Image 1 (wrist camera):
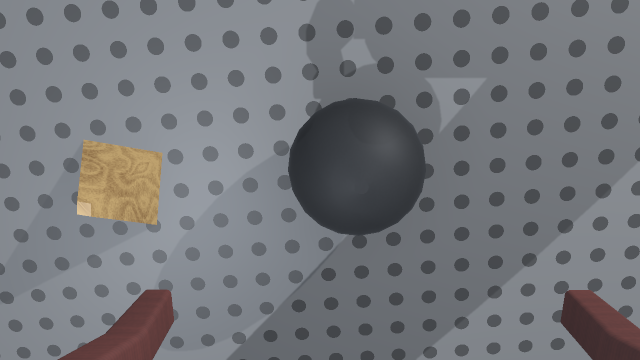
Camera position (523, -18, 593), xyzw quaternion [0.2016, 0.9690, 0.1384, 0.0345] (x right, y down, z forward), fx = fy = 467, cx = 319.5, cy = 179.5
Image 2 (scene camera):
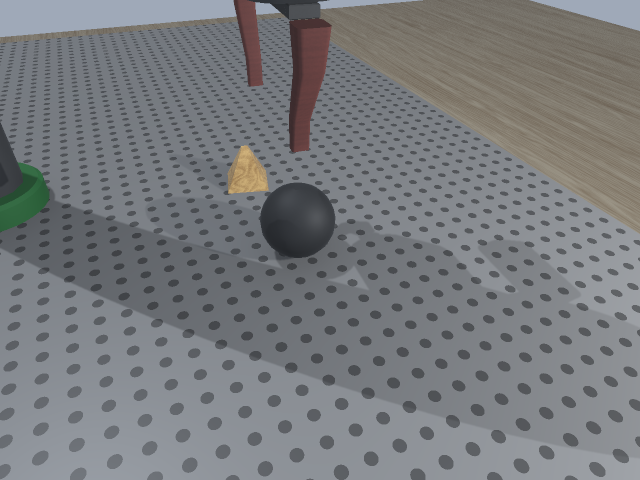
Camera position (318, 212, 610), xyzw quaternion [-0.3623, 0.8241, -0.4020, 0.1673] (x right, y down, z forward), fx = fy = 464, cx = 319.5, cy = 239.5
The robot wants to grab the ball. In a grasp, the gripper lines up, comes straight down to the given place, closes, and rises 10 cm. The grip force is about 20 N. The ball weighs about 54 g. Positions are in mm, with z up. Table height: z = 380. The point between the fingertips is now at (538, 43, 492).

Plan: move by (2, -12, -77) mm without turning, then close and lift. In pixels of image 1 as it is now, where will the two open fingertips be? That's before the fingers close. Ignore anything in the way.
(213, 178) and (453, 178)

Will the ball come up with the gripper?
Yes.

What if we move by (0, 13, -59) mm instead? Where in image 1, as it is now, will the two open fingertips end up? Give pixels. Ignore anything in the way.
(238, 248) and (494, 249)
